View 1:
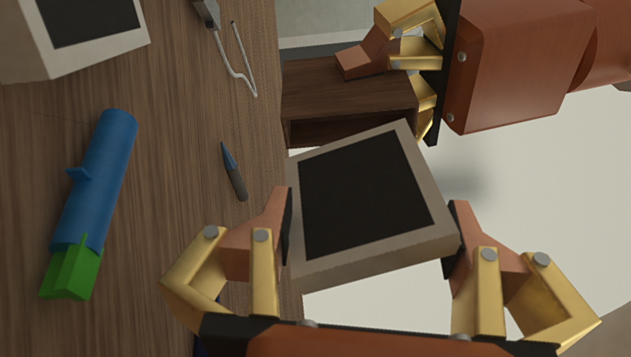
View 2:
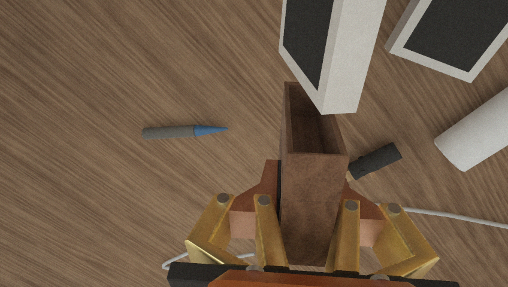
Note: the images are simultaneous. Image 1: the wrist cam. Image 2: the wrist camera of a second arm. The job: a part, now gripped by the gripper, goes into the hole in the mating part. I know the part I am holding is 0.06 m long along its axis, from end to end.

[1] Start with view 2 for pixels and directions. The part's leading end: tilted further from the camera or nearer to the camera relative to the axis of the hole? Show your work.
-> Leading end at (310, 77)
20 mm back along its center line: (319, 20)
If it were straight, that would be at (317, 19)
The difference has a component of 0.7 px nearer to the camera
At about 0.56 px/mm, that's 0.7 / 0.56 = 1.2 mm
Its back end leans asin(1.2 / 20) = 3° that way, so its leading end points further from the camera
Answer: Further
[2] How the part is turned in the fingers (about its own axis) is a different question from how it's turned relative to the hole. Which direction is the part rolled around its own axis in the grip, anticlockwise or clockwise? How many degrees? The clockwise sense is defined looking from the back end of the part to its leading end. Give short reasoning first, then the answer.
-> Across its leading end, its midline runs from (295, 77) to (324, 76)
Square in the fingers, that would run from (295, 75) to (325, 78)
So it's rolled about 22° anticlockwise
Answer: 22° anticlockwise
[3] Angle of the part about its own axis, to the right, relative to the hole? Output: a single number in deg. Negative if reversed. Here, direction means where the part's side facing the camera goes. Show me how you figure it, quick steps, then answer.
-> Across its leading end, its midline runs from (295, 77) to (324, 76)
Matched to the hole, that would run from (295, 76) to (325, 78)
So it's rolled about 14° to the right
Answer: 14
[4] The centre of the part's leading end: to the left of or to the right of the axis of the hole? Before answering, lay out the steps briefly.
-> Leading end at (310, 77), hole at (309, 110)
Gap along the axis ≈ 12.4 mm
Pushed straight in, it lands at (306, 107)
Its miss has a component of 3.4 px to the left
Scale that way ≈ 2.62 px/mm
Offset = 3.4 / 2.62 = 1.3 mm
Answer: Left
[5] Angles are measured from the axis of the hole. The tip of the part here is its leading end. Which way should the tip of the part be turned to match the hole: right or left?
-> Right
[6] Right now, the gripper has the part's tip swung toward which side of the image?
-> Left
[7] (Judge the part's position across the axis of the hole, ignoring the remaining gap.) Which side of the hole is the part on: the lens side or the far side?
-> the far side
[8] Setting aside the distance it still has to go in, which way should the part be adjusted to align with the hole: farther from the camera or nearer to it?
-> Nearer
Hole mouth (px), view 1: (349, 128)
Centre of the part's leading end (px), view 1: (346, 148)
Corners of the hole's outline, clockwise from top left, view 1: (285, 121), (414, 108), (411, 134), (290, 146)
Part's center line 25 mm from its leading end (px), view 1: (356, 188)
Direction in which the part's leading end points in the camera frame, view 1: [-0.09, -0.68, 0.73]
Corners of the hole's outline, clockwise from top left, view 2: (288, 82), (320, 84), (341, 153), (293, 150)
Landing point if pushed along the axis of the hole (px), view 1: (344, 130)
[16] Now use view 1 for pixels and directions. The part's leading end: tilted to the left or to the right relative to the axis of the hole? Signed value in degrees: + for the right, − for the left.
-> -4
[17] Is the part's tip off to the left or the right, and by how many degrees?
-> The left, 4°
